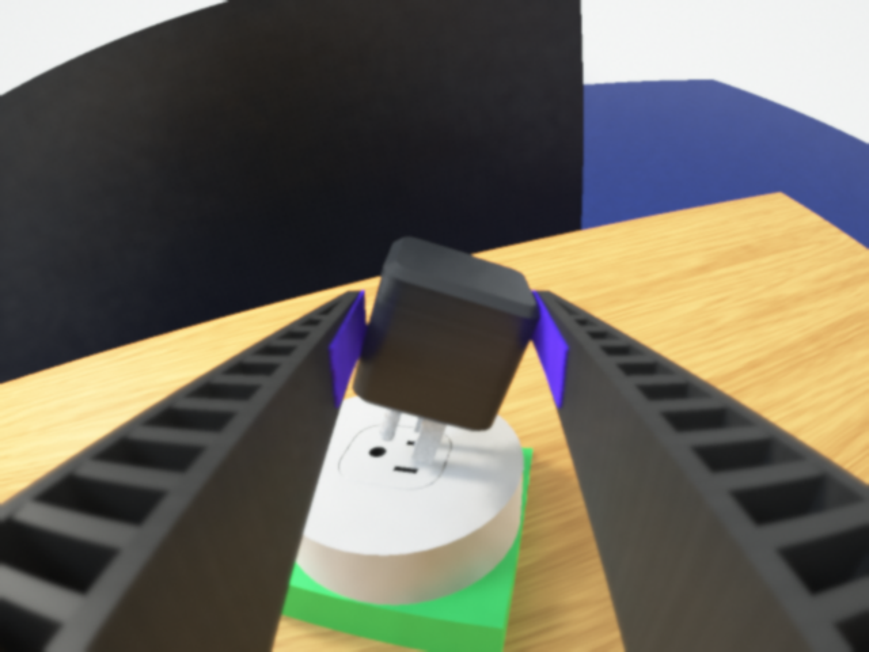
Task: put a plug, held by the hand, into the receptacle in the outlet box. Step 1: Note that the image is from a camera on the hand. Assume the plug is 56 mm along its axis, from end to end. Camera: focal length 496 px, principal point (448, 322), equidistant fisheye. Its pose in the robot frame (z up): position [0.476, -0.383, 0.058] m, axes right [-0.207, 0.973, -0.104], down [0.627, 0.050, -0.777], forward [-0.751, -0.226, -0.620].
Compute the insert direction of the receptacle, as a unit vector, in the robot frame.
[0.27, 0.00, -0.96]
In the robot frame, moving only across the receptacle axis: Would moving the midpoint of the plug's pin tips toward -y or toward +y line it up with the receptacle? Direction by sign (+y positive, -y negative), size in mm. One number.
-3.6
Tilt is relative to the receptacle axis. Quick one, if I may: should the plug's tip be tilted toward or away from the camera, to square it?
Toward
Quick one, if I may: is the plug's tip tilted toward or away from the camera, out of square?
Away
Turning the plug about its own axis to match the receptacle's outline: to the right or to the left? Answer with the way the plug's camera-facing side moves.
Left
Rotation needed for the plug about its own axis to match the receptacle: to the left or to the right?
Left
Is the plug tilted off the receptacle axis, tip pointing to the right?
No
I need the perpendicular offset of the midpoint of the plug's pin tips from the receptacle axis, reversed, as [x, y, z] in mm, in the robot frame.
[-0.2, -3.6, -0.1]
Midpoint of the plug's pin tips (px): (405, 442)
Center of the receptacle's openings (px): (395, 454)
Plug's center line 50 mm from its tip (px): (458, 290)
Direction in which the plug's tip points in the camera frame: [-0.30, 0.86, 0.40]
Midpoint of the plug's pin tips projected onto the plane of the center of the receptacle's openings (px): (406, 456)
